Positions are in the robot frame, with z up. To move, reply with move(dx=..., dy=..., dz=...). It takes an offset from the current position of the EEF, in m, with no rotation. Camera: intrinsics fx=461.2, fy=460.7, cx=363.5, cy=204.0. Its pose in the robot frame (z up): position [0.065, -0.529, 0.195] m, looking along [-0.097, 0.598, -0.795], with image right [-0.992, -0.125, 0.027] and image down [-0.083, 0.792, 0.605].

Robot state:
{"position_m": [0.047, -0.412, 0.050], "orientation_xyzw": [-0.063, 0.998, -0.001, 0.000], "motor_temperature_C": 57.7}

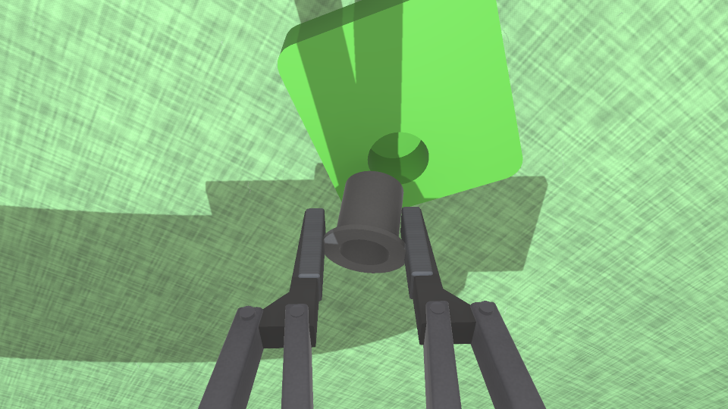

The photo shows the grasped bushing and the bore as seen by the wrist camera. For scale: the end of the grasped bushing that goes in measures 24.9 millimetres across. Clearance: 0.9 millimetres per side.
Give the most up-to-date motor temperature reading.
57.7 C
